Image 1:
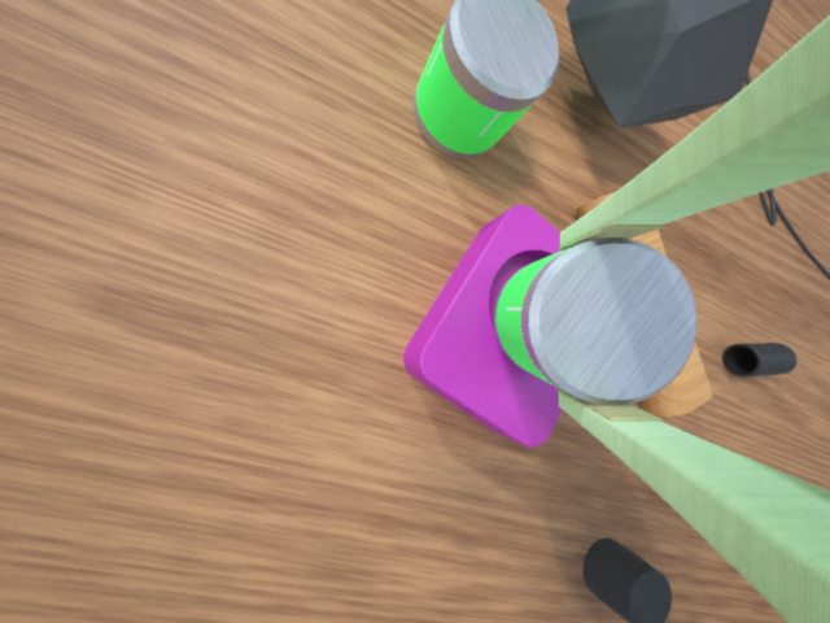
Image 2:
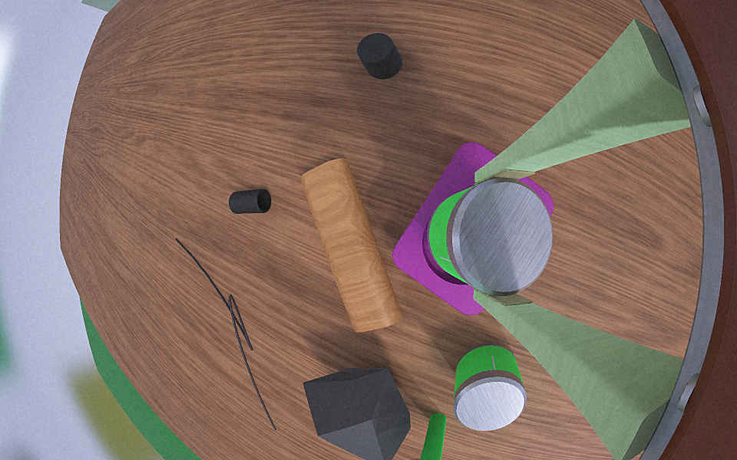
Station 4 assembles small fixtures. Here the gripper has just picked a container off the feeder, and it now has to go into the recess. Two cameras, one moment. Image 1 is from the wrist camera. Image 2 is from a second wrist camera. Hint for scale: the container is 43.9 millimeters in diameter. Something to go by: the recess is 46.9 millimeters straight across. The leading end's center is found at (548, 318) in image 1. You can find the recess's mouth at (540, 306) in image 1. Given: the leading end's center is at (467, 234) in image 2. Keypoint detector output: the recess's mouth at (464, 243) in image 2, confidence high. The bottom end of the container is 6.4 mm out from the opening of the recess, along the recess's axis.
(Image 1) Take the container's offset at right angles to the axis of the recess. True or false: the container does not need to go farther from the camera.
False

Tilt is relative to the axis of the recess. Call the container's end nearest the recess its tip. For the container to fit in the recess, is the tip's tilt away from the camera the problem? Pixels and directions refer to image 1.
Yes

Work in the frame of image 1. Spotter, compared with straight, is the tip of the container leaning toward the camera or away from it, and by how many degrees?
Away from the camera, 18°

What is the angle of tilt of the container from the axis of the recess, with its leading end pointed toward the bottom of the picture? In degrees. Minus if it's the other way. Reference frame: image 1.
-3

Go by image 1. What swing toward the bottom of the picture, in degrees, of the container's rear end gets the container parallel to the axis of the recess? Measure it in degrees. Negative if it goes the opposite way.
-3
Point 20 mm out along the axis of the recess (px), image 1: (576, 300)
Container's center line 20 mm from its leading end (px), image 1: (572, 319)
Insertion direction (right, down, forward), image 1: [-0.30, 0.08, 0.95]
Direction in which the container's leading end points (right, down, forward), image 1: [0.01, 0.00, 1.00]
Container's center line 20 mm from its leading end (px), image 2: (482, 235)
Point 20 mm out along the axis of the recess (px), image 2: (465, 249)
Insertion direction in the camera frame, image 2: [0.31, -0.08, 0.95]
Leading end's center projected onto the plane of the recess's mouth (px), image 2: (466, 233)
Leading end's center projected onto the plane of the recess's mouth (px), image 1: (538, 319)
